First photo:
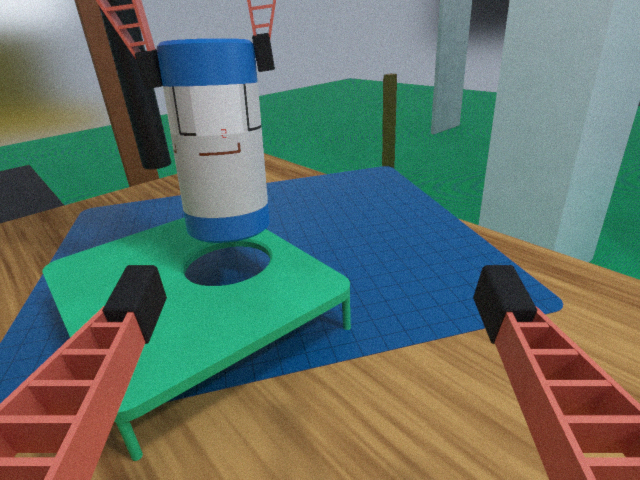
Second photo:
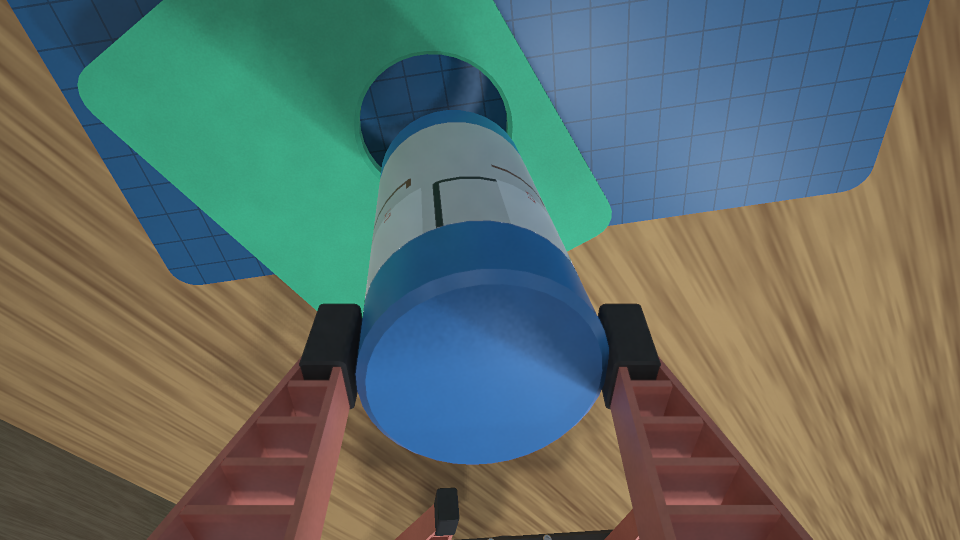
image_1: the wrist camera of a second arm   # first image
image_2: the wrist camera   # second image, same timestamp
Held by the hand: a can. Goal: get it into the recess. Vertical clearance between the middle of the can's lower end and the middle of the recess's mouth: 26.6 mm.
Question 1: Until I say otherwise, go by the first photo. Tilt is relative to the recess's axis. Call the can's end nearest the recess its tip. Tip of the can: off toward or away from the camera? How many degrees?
Toward, 6°

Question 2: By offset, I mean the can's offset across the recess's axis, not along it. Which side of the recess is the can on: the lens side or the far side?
the lens side

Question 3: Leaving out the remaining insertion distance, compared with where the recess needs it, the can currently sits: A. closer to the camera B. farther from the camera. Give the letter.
A
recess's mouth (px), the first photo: (226, 259)
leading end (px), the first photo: (229, 228)
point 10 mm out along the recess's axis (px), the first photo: (224, 247)
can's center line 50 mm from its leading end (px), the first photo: (219, 149)
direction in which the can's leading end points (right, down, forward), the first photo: [0.03, 0.93, 0.38]
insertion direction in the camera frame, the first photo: [0.06, 0.88, 0.48]
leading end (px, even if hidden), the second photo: (452, 179)
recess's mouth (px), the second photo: (434, 132)
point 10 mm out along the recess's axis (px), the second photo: (434, 143)
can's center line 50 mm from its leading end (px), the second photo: (463, 245)
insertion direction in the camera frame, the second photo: [-0.07, -0.61, 0.79]
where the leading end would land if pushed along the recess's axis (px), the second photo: (450, 147)
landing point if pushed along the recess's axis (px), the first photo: (235, 263)

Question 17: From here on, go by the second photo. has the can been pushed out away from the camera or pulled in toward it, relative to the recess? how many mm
pushed out away from the camera, 6.6 mm

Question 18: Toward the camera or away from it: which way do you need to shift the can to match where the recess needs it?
Toward
